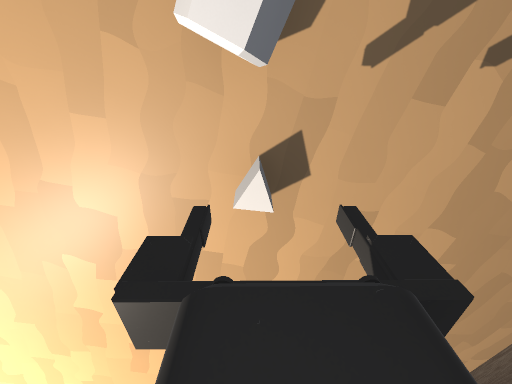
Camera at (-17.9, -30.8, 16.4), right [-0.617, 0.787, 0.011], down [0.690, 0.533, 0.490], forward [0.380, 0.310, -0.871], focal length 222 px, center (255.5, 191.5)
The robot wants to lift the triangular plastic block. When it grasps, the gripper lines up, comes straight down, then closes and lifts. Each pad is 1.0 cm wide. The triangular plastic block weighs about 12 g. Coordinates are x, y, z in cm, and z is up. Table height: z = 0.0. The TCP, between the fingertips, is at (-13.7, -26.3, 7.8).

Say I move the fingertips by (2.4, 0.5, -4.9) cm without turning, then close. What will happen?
A finger catches its edge, and pushes it aside.

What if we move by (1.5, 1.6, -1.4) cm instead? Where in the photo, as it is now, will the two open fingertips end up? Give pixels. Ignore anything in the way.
(224, 230) and (328, 230)

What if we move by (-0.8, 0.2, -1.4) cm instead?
(227, 190) and (343, 190)

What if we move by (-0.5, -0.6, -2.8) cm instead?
(214, 173) and (320, 173)

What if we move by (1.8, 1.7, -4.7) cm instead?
(228, 204) and (312, 204)

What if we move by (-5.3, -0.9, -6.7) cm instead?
(261, 90) and (355, 90)

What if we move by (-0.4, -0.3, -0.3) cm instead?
(210, 201) and (336, 200)

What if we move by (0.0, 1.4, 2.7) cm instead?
(230, 272) and (385, 271)

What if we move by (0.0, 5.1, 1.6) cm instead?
(295, 285) and (419, 284)
